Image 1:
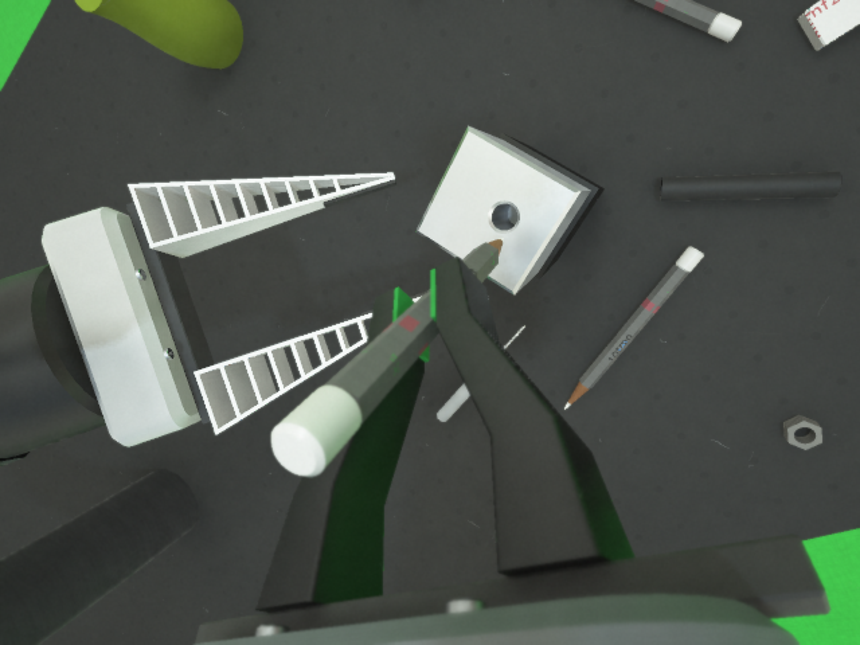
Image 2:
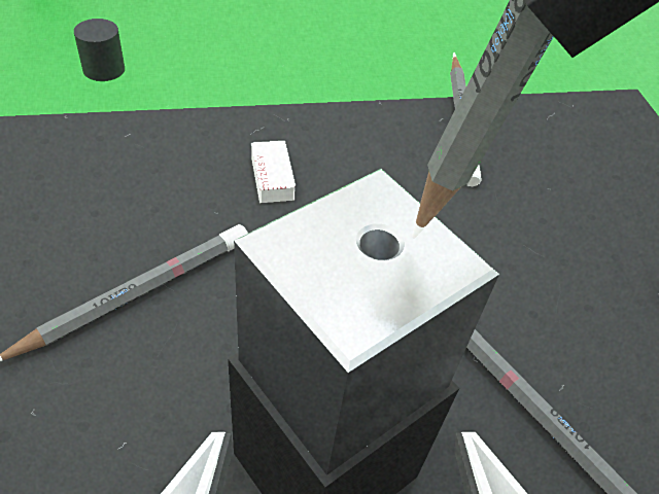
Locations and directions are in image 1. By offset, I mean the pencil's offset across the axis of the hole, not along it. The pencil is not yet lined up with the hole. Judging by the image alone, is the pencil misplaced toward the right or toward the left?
Toward the right

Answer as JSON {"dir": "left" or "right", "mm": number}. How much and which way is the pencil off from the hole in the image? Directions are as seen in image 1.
{"dir": "right", "mm": 1}

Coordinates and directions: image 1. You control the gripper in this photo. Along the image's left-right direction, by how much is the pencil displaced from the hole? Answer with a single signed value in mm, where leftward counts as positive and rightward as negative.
-1 mm

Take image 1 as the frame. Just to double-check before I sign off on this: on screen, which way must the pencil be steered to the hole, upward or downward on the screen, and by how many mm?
Upward, 8 mm

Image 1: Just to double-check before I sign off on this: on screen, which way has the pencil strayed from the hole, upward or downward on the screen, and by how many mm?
Downward, 8 mm

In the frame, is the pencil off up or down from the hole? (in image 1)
down

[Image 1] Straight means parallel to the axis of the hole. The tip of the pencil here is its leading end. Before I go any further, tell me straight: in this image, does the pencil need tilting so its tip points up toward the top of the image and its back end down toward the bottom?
No

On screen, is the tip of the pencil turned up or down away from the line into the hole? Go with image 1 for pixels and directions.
up
